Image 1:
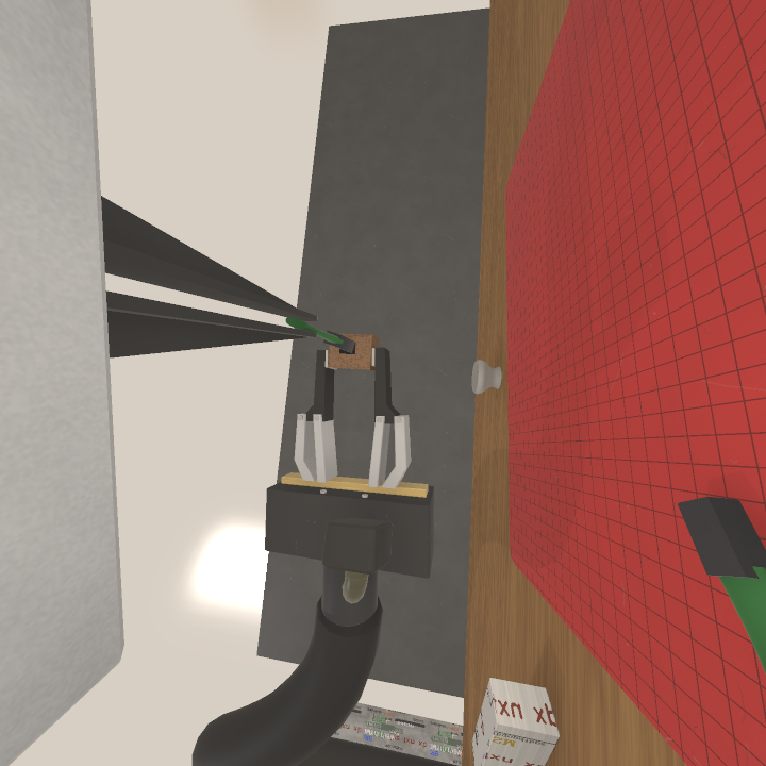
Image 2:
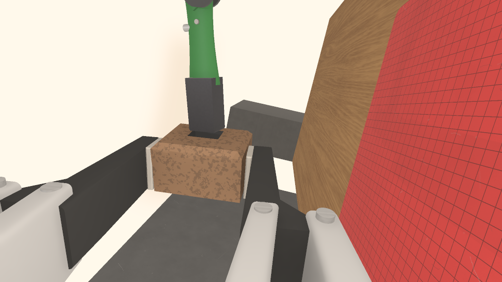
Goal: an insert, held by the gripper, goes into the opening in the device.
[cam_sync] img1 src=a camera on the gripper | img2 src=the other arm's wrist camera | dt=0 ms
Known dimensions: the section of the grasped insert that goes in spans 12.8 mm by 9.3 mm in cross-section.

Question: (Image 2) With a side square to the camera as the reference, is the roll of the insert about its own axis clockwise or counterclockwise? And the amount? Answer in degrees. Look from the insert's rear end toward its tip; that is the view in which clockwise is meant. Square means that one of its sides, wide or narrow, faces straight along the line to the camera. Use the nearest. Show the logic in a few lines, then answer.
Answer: Across its tip, its midline runs from (196, 128) to (219, 130)
Square to the camera, that would run from (193, 130) to (221, 128)
So it's rolled about 33° clockwise
=> Clockwise, 33°
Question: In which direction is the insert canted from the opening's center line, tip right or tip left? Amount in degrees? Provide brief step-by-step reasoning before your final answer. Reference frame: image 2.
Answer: Tip at (207, 129)
30 mm back along its center line: (202, 59)
If it were straight, that would be at (207, 60)
The difference has a component of 4.2 px left
At about 2.47 px/mm, that's 4.2 / 2.47 = 1.7 mm
Its rear end leans asin(1.7 / 30) = 3° that way, so its tip points right
=> Right, 3°
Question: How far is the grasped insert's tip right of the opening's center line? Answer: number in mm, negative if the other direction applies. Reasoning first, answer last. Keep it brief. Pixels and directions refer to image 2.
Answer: Tip at (207, 129), opening at (206, 133)
Gap along the axis ≈ 1.2 mm
Pushed straight in, it lands at (207, 131)
Its miss has a component of 1.4 px right
Scale that way ≈ 2.27 px/mm
Offset = 1.4 / 2.27 = 0.6 mm
=> +0.6
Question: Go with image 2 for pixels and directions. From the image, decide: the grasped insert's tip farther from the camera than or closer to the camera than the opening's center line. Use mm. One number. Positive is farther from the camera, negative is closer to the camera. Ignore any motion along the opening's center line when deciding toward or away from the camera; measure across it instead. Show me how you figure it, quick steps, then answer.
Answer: Image 2: tip at (207, 129), opening at (206, 133)
Image 1: tip at (347, 345), opening at (347, 347)
Let g be the gap along the axis, d the offset away from image 2's camera, and s the offset to the right in image 2
s ≈ 0.6 mm
In image 2 it looks 1.8 mm out along the axis: 0.93 g + 0.37 d = 1.8
In image 1 it looks -1.9 mm across the axis (down is positive): -0.9 d - 0.44 s = -1.9
Solving: g = 1.2 mm, d = 1.8 mm
=> +1.8
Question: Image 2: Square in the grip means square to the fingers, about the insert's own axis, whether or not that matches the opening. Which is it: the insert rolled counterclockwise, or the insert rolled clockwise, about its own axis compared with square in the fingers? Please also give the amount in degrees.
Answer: Clockwise, 14°
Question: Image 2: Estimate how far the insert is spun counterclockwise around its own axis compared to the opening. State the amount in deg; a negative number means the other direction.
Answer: -15
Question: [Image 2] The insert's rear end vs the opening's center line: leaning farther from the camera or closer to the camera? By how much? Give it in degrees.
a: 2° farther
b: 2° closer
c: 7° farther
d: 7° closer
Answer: c
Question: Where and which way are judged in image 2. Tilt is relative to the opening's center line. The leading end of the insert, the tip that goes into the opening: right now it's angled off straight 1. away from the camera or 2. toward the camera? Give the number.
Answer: 2
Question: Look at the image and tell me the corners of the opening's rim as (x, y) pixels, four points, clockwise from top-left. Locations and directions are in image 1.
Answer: (340, 341), (355, 341), (355, 354), (339, 353)
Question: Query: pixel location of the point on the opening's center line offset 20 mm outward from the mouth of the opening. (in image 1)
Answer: (336, 345)
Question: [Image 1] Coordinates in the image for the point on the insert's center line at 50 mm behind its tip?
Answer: (310, 329)
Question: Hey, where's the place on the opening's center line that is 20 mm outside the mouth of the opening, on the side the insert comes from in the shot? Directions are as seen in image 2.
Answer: (205, 88)
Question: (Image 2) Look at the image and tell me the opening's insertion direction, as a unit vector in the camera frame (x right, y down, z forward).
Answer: [-0.06, 0.92, 0.39]
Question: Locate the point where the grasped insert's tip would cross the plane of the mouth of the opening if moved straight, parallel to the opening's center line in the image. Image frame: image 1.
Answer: (347, 345)
